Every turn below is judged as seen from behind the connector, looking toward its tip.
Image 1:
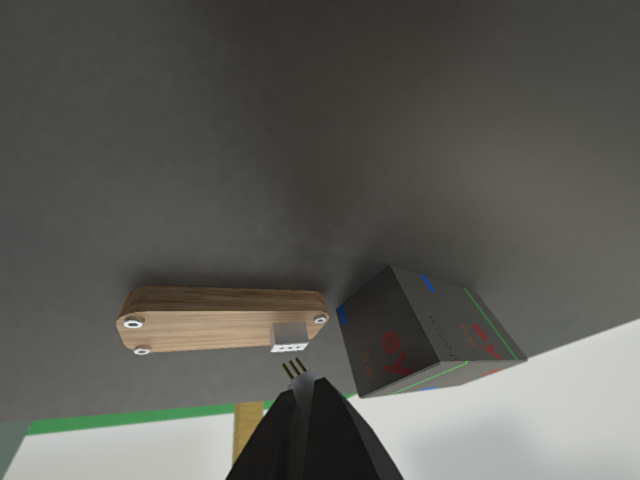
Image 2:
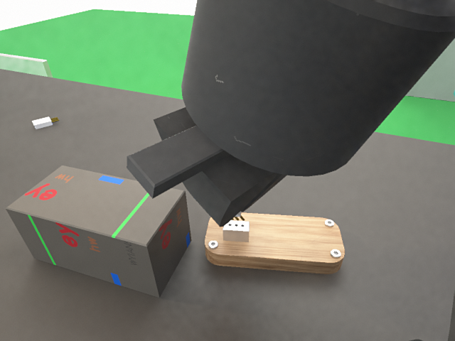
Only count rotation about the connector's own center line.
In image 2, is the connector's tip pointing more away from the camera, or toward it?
away
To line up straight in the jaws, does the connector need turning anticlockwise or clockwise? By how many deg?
19° clockwise
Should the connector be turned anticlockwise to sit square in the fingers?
no
